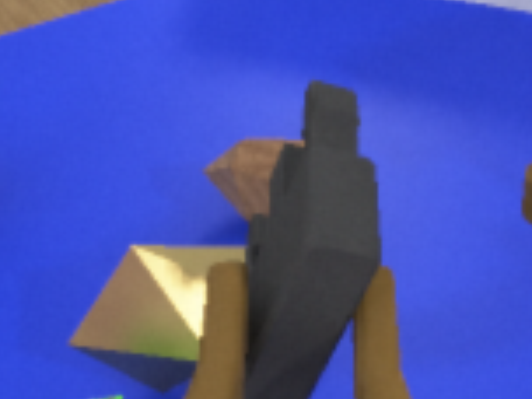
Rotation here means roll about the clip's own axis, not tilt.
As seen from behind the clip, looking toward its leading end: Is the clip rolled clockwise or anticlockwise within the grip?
clockwise
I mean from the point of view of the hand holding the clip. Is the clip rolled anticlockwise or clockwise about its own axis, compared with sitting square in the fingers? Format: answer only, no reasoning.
clockwise
